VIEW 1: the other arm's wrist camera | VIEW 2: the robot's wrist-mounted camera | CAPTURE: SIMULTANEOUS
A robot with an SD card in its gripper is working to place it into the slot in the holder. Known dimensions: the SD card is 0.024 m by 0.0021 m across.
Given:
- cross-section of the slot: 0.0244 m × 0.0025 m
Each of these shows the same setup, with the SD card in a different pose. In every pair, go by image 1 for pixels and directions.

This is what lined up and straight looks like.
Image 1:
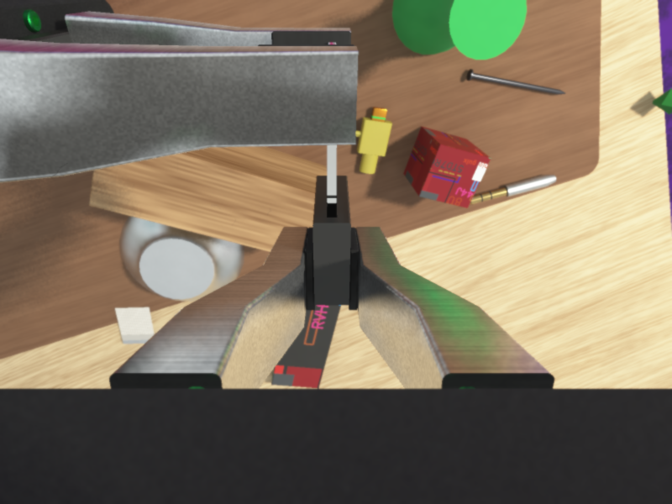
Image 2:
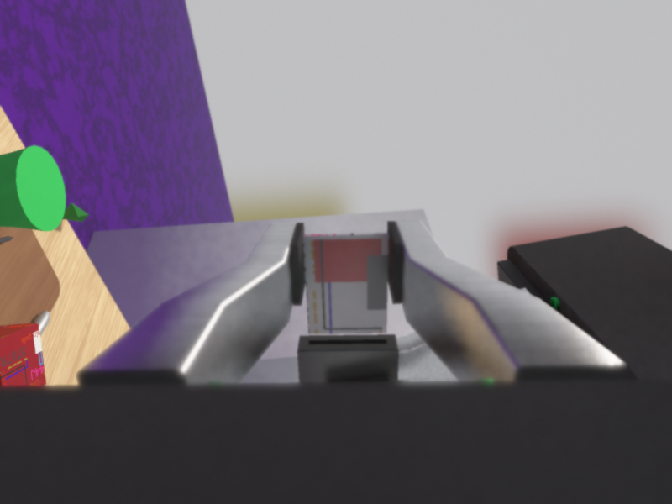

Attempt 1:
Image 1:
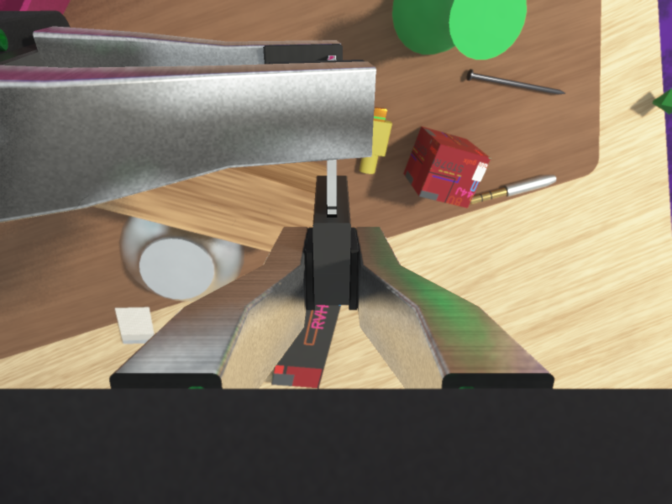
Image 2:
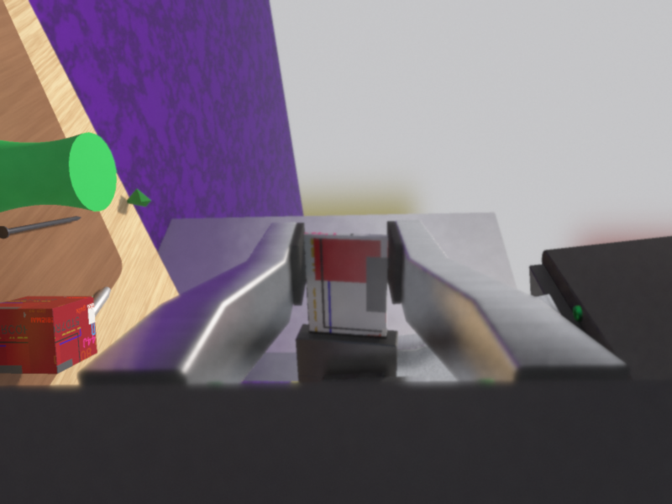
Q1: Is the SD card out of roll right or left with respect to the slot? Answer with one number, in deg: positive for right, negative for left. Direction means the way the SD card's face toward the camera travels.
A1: 0
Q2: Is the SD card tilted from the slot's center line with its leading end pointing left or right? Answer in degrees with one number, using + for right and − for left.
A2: 0
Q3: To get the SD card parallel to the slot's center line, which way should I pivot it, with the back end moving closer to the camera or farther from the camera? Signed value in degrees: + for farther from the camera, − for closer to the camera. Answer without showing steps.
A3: 0

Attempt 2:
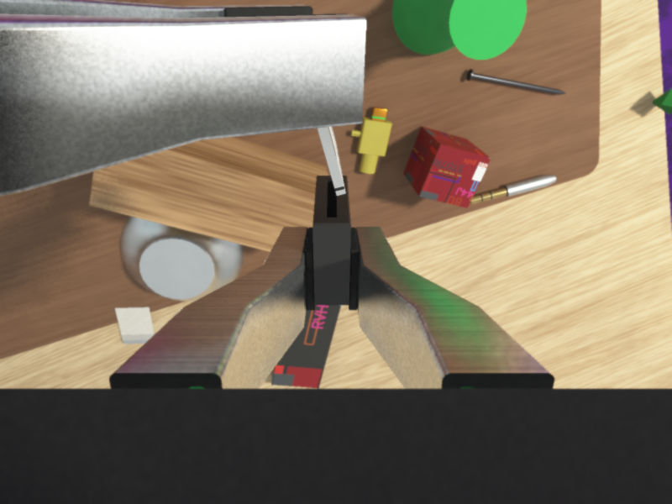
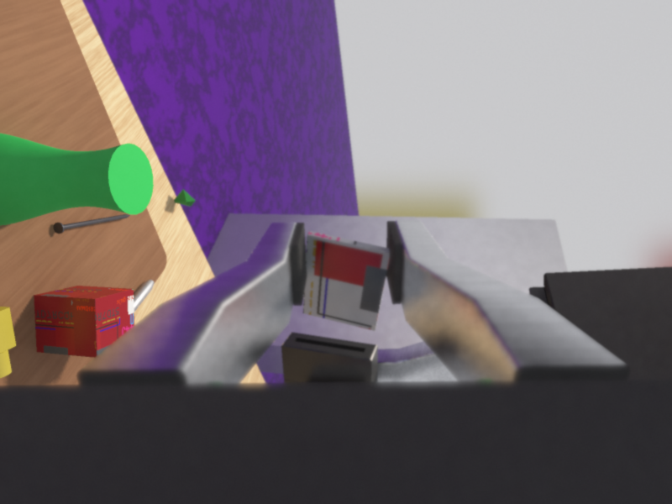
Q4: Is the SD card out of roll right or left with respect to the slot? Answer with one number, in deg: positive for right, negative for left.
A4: 4
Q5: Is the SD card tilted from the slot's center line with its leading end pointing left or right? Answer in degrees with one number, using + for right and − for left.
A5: 14
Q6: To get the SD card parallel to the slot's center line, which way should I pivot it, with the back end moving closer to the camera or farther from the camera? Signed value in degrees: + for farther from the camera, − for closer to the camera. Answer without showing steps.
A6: 11

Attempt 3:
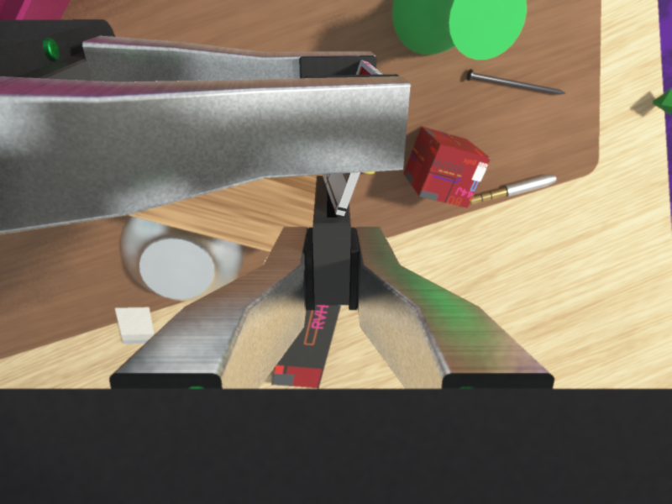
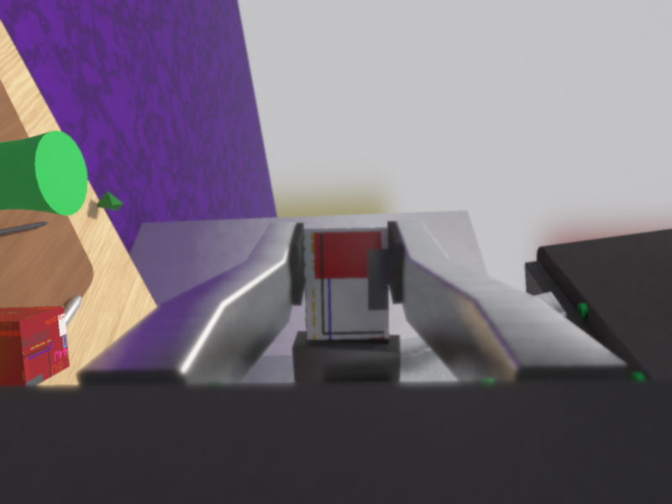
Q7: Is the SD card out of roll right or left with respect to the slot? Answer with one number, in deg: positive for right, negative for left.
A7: 9
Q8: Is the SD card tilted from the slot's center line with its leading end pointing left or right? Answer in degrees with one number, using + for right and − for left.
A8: -18
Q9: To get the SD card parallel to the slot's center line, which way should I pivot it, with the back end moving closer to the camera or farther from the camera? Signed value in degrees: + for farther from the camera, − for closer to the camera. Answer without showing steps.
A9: -2

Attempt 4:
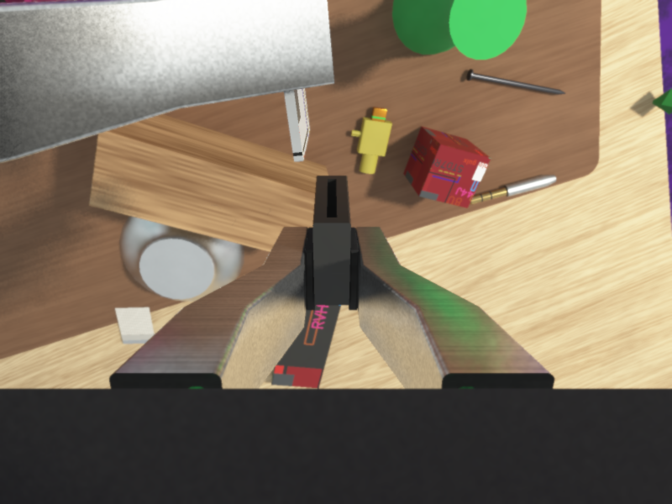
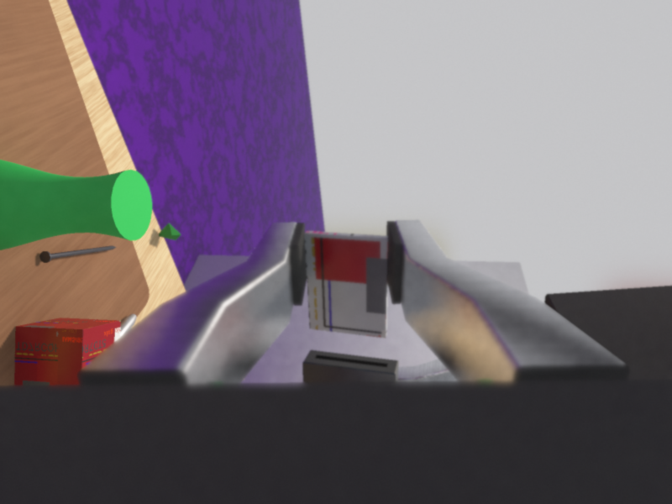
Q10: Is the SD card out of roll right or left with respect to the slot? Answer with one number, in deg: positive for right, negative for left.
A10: -1
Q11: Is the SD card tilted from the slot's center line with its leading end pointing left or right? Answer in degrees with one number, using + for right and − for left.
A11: 6
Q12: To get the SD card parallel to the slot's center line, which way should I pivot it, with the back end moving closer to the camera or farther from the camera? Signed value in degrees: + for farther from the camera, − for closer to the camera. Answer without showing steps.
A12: 0
